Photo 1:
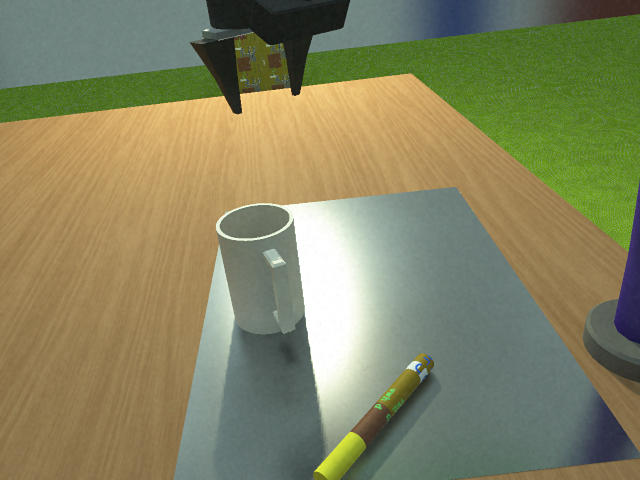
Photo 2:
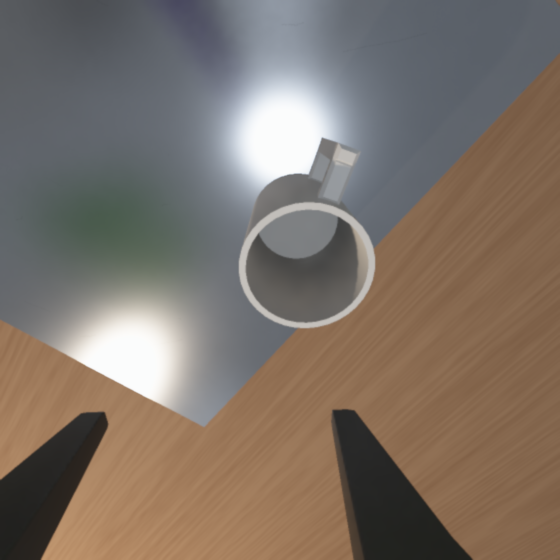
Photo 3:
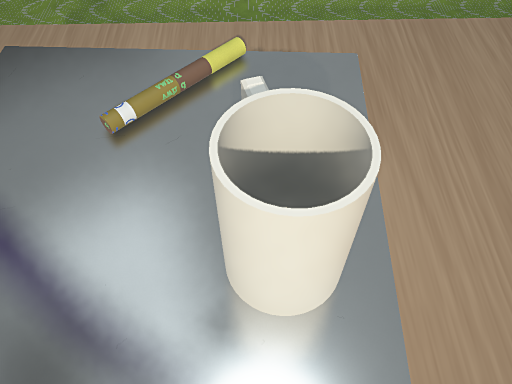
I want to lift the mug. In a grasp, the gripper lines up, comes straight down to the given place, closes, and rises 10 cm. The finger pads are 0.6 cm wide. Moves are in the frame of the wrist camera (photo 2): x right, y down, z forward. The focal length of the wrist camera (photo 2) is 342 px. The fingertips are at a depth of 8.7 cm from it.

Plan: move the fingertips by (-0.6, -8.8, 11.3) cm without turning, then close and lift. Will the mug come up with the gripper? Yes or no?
No
